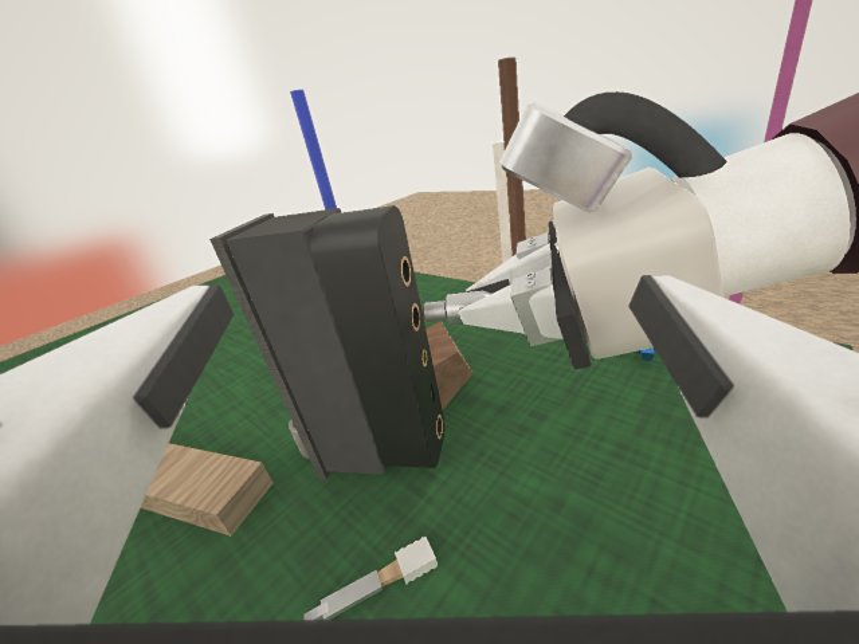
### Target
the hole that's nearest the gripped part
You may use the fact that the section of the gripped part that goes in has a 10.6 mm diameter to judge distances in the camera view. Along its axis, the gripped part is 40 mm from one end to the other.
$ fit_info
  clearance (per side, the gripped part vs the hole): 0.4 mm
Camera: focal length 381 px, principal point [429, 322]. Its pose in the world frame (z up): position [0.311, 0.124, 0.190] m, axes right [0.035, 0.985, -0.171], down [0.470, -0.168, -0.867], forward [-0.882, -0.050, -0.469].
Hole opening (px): [416, 317]
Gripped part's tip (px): [423, 312]
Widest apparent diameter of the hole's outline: 21 px
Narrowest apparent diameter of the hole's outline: 6 px
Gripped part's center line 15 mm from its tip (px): [451, 310]
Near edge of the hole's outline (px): [412, 317]
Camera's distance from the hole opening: 20.2 cm
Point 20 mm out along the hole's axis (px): [453, 315]
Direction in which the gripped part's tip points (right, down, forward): [-0.97, 0.10, 0.23]
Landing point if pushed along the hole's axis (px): [417, 313]
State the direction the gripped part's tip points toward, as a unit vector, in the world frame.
[-0.19, -0.98, -0.03]
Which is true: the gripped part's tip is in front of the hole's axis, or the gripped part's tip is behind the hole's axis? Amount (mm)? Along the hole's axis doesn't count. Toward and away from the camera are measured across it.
Unclear from this view: somewhere between 2.0 mm in front and 8.0 mm behind. I'd look again from closer, or from another side.
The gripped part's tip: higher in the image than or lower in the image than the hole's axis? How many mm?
Higher, 2.0 mm
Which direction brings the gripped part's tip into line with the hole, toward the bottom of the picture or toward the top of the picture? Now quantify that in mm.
Down, 2.0 mm
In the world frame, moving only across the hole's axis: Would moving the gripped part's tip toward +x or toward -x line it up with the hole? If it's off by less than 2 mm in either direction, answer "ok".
+x
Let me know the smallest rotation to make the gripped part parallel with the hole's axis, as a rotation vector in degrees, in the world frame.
[-1, 0, -3]
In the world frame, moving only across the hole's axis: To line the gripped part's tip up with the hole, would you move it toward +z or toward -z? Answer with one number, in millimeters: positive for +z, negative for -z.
0.0
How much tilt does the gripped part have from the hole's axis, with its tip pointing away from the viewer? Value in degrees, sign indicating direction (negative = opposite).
-2
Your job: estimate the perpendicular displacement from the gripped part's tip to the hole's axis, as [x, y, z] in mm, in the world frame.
[4.3, -1.1, 0.0]
